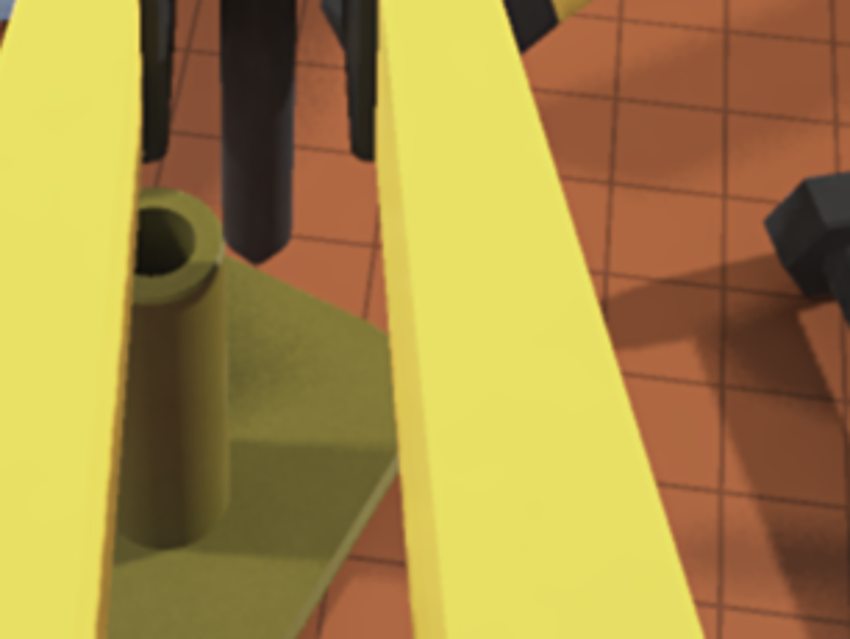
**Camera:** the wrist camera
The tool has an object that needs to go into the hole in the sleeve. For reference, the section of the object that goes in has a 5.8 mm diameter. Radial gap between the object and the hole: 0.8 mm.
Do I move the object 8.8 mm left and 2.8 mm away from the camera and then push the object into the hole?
Yes. It's already straight, so go ahead.

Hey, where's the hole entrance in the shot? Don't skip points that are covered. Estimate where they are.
(152, 241)

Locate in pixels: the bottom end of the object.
(256, 256)

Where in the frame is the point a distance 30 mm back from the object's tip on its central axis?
(258, 11)

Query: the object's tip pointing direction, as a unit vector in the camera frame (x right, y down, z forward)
[-0.01, 0.73, 0.69]

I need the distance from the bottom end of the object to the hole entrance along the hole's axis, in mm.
1.1 mm

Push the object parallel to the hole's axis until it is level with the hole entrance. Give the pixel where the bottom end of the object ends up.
(257, 264)
